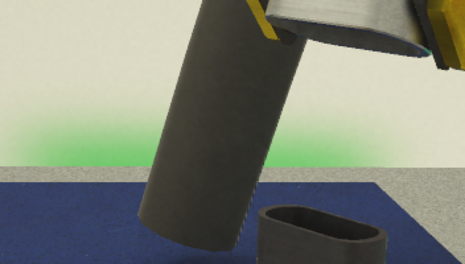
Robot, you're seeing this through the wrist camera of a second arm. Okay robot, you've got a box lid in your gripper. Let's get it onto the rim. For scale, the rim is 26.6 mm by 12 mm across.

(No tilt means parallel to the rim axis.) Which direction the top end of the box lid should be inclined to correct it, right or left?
It should be inclined to the left.

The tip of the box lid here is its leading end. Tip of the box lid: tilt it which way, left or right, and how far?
12° to the right

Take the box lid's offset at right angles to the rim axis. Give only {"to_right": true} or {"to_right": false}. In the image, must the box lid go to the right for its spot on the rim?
{"to_right": false}

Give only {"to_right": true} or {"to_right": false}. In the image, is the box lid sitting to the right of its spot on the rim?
{"to_right": true}

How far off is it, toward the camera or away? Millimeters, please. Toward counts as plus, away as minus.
-2.1 mm

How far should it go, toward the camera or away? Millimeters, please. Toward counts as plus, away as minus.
+2.1 mm

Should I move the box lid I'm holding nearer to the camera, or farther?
I should move it nearer.

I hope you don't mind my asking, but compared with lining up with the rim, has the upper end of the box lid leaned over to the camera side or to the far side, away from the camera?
Far side

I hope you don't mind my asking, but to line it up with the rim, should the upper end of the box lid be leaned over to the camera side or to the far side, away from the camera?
Camera side

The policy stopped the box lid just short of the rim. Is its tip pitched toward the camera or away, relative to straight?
Its tip is pitched toward the camera.
